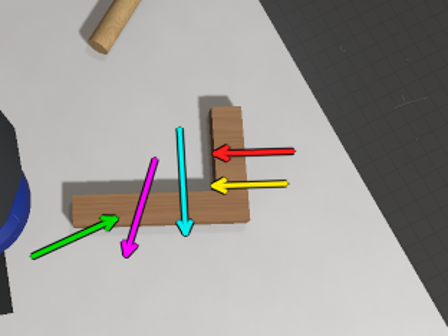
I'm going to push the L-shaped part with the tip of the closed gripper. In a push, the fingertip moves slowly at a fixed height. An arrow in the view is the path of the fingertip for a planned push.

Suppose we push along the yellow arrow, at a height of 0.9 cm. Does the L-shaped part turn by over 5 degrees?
No
